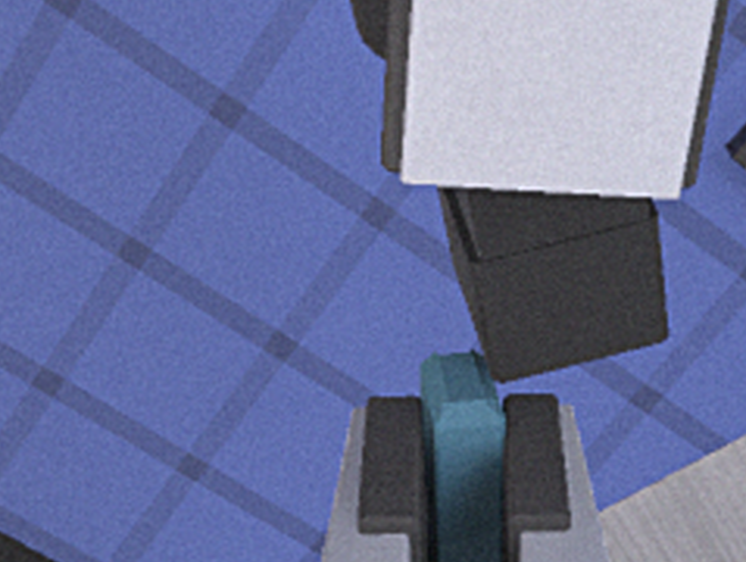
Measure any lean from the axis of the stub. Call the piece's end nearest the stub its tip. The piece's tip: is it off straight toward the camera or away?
Away, by 6°.
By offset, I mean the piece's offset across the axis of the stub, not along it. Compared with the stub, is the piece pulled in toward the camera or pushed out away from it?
Pushed out
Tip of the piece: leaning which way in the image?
Right
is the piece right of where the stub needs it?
yes
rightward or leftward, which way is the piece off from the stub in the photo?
rightward
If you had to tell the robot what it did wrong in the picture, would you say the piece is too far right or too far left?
I'd say it's too far right.
